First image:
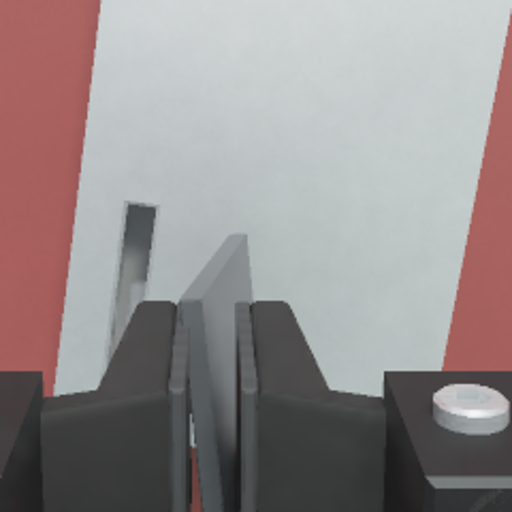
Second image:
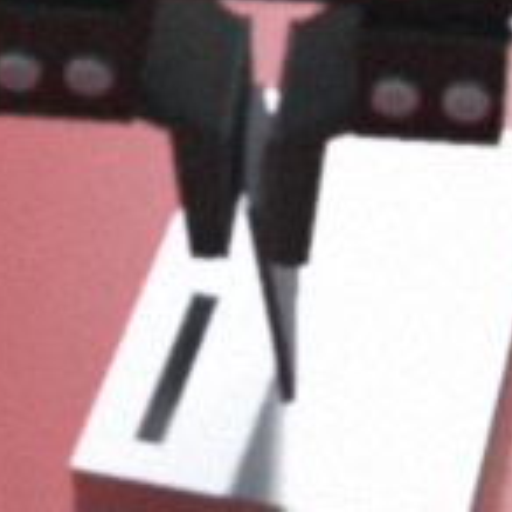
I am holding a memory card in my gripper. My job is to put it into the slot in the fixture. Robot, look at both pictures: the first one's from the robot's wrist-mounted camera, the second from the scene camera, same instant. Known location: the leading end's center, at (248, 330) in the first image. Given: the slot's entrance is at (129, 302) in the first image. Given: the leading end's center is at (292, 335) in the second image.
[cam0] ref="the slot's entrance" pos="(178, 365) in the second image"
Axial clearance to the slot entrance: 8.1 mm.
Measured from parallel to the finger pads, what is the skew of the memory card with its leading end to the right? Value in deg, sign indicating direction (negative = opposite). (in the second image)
9
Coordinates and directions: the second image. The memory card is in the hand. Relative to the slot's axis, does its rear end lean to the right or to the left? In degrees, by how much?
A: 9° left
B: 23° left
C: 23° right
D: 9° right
A
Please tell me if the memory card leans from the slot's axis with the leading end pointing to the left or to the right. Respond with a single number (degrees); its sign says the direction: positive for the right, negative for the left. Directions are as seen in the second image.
9
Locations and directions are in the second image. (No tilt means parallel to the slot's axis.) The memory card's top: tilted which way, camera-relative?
Away from the camera.
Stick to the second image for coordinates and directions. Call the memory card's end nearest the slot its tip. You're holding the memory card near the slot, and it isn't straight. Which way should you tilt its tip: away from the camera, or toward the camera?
away
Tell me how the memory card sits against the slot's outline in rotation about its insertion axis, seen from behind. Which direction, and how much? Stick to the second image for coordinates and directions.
Counterclockwise, 14 degrees
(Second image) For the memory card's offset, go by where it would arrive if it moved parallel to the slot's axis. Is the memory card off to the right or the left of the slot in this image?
The right
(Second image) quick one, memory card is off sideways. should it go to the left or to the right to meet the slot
to the left
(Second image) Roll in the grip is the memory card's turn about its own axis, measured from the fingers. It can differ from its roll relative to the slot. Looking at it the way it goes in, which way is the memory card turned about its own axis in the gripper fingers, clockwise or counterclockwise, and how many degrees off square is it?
6° counterclockwise
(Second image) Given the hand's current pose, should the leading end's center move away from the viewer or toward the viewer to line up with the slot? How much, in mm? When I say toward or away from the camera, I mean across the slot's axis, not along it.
3.0 mm away
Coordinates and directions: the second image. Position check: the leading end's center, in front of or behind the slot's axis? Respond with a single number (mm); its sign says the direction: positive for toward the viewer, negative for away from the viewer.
3.0
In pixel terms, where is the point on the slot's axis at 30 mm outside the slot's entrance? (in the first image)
(108, 390)
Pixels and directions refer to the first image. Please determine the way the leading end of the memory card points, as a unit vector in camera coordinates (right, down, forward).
[0.16, -0.15, 0.98]
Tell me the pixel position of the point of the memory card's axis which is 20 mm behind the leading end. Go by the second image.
(268, 218)
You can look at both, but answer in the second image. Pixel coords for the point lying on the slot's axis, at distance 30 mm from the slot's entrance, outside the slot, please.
(176, 197)
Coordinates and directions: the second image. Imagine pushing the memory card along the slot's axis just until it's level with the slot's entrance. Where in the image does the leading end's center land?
(291, 379)
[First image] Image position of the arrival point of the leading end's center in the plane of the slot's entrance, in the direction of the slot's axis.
(245, 310)
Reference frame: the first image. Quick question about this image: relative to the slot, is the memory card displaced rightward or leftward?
It's displaced rightward.
